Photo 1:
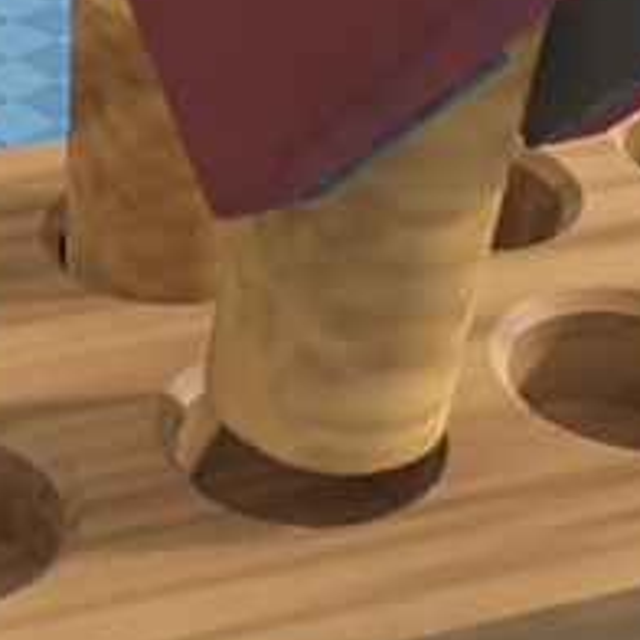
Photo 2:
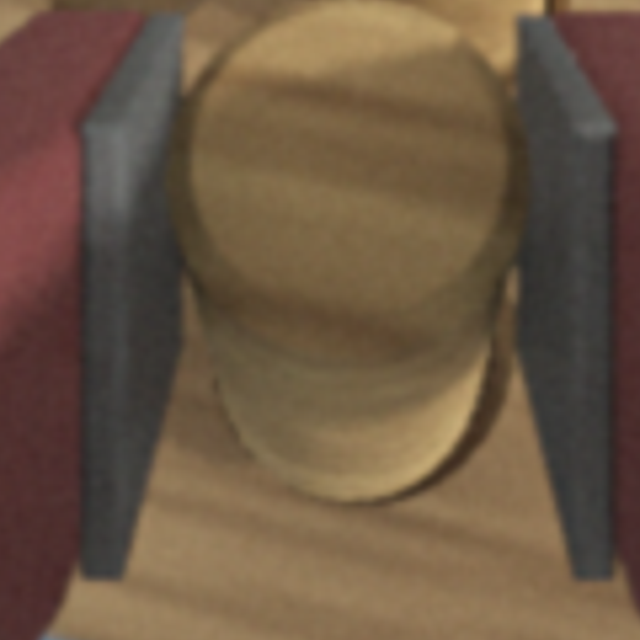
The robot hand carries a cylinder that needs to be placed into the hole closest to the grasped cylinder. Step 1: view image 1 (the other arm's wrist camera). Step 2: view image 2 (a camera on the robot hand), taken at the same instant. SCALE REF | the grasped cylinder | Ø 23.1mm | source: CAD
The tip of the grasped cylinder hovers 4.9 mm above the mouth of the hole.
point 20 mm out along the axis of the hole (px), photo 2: (340, 260)
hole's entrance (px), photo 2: (362, 331)
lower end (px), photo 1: (320, 411)
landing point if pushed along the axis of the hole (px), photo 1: (316, 451)

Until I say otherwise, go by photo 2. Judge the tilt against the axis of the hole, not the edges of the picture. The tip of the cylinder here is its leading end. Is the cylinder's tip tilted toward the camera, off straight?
No.

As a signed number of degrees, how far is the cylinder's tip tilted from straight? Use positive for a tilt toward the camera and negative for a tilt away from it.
-2°
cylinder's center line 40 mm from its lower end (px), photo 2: (348, 196)
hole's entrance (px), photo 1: (300, 429)
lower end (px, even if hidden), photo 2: (348, 356)

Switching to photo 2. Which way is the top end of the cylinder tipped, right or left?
It's tipped right.

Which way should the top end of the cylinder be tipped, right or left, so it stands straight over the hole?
It should be tipped left.
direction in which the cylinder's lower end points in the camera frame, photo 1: [-0.10, 0.86, 0.51]
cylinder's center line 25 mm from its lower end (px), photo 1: (368, 181)
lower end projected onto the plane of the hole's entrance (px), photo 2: (354, 371)

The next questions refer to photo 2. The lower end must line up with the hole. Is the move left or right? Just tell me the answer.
right

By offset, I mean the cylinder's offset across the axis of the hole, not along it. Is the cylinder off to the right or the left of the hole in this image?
The left
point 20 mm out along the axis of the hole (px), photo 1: (318, 259)

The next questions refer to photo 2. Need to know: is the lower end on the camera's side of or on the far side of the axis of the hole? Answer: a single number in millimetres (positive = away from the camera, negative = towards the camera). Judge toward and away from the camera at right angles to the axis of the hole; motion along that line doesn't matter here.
-3
